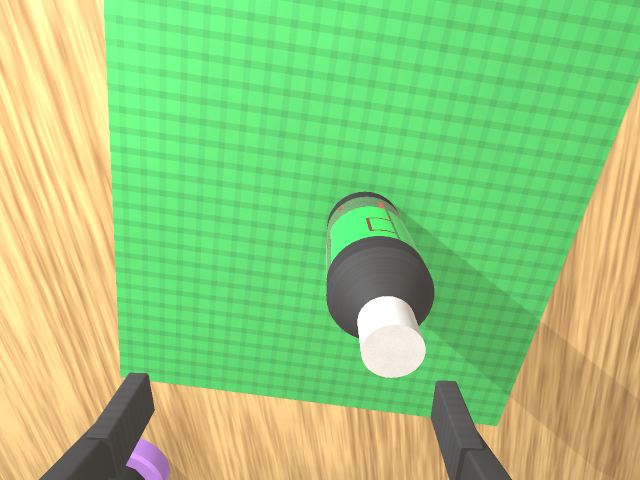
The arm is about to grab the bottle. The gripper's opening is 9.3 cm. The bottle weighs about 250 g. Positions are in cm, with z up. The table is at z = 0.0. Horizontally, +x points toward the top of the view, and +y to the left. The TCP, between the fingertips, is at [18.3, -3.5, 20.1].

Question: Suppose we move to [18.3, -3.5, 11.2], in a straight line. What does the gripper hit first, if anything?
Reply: The bottle

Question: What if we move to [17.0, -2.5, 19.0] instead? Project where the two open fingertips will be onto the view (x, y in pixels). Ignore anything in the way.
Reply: [144, 394] and [394, 401]
